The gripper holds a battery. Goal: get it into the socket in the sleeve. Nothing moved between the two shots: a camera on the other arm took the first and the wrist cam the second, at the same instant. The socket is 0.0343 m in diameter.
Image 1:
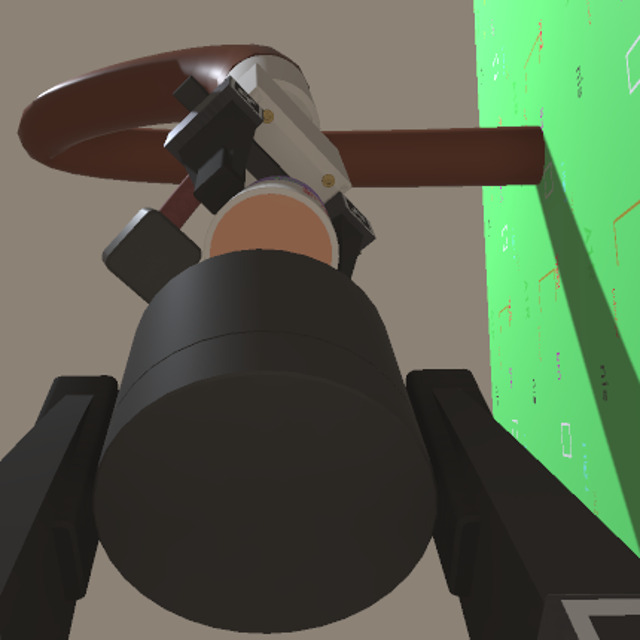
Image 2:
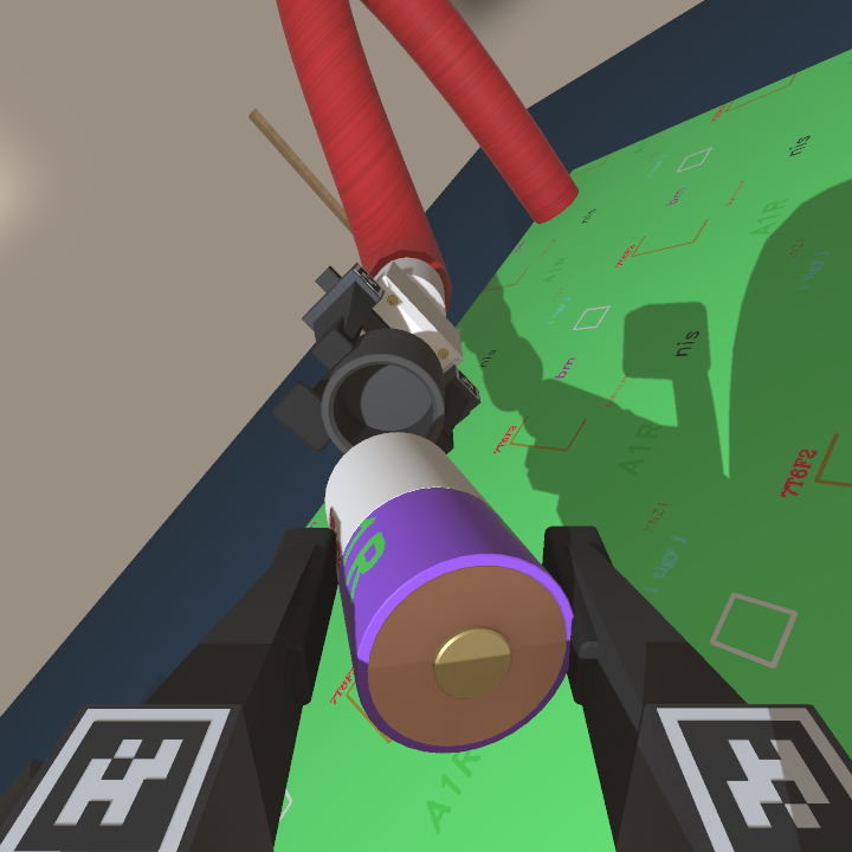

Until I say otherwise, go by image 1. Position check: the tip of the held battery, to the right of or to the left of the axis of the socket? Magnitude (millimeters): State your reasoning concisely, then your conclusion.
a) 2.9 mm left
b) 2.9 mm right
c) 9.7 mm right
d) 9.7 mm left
Tip at (270, 254), socket at (260, 364)
Gap along the axis ≈ 57.6 mm
Pushed straight in, it lands at (279, 401)
Its miss has a component of 17.3 px right
Scale that way ≈ 6.02 px/mm
Offset = 17.3 / 6.02 = 2.9 mm
Answer: b
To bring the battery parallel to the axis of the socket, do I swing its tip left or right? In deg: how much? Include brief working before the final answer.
Tip at (270, 254)
50 mm back along its center line: (277, 230)
If it were straight, that would be at (266, 185)
The difference has a component of 9.0 px right
At about 3.23 px/mm, that's 9.0 / 3.23 = 2.8 mm
Its back end leans asin(2.8 / 50) = 3° that way, so its tip points left
Answer: Right, 3°
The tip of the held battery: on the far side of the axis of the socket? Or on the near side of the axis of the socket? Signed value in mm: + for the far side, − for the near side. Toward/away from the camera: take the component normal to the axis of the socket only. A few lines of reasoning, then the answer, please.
Image 1: tip at (270, 254), socket at (260, 364)
Image 2: tip at (393, 496), socket at (382, 413)
Let g be the gap along the axis, d the offset away from image 1's camera, and s the offset to the right in image 1
s ≈ 2.9 mm
In image 1 it looks 26.1 mm out along the axis: 0.56 g - 0.83 d + 0.02 s = 26.1
In image 2 it looks 6.7 mm across the axis (right is positive): 0.58 d + 0.81 s = 6.7
Solving: g = 57.6 mm, d = 7.5 mm
Answer: 7.5
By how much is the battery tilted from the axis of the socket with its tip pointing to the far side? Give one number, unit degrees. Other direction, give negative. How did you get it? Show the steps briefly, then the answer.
Tip at (270, 254)
50 mm back along its center line: (277, 230)
If it were straight, that would be at (266, 185)
The difference has a component of 43.0 px to the far side
At about 3.01 px/mm, that's 43.0 / 3.01 = 14.3 mm
Its back end leans asin(14.3 / 50) = 17° that way, so its tip points to the near side
Answer: -17
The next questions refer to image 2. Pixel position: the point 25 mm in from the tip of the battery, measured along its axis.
(415, 543)
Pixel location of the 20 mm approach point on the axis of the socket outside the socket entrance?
(377, 439)
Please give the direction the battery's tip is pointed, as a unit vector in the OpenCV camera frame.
[-0.24, -0.26, 0.94]
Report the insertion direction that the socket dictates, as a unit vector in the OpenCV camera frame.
[0.02, -0.42, 0.91]
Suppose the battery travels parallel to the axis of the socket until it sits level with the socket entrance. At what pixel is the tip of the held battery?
(404, 406)
